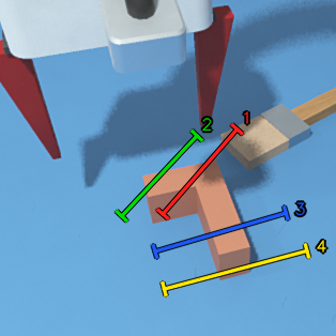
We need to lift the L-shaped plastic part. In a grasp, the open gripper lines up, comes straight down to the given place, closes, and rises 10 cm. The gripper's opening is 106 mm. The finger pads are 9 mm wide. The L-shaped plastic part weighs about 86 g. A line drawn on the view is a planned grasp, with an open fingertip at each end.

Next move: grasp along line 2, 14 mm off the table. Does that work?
No.
